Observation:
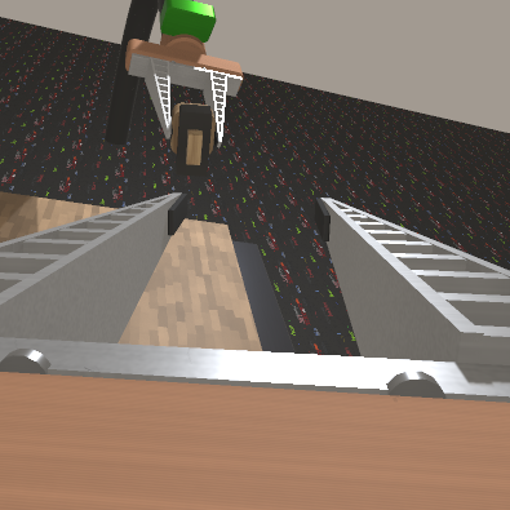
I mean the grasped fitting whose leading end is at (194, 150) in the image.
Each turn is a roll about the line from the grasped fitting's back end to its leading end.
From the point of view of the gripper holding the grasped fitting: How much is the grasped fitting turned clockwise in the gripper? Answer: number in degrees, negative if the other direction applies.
9
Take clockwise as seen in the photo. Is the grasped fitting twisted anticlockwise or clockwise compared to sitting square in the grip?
anticlockwise
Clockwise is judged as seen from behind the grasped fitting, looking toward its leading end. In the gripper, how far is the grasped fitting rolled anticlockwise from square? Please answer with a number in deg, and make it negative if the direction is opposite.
-9
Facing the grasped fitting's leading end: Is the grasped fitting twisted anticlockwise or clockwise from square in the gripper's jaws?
anticlockwise
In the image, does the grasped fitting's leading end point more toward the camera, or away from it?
toward
